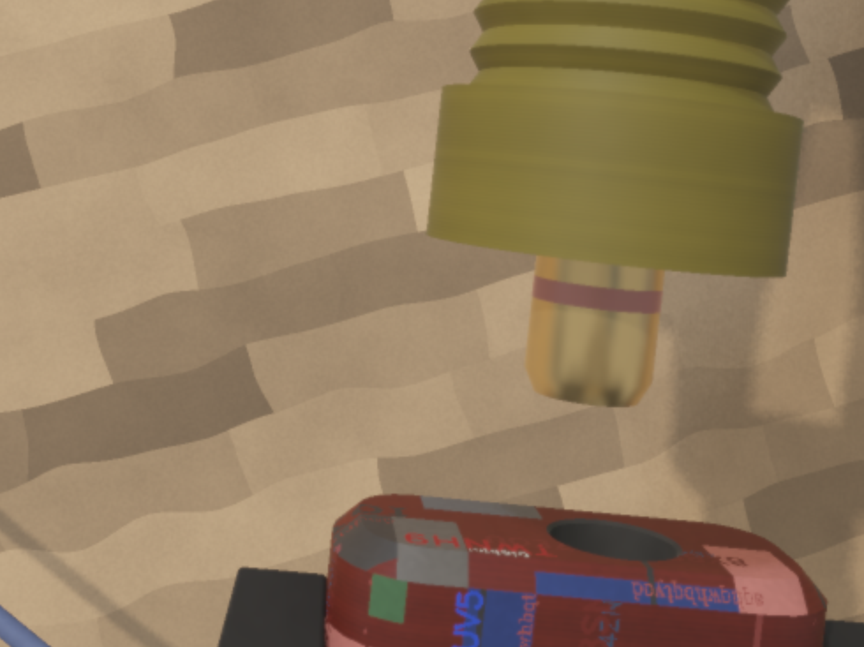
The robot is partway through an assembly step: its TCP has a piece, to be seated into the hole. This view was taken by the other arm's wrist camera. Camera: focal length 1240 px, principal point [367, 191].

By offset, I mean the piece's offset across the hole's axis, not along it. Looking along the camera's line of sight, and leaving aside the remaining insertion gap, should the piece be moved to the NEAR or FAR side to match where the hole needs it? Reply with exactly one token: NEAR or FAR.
FAR
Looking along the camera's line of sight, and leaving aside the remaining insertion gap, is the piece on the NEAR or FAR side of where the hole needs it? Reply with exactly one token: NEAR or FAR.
NEAR
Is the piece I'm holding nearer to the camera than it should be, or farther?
It's nearer than it should be.
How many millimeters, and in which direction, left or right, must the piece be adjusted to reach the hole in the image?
4 mm, right
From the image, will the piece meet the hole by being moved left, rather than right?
No
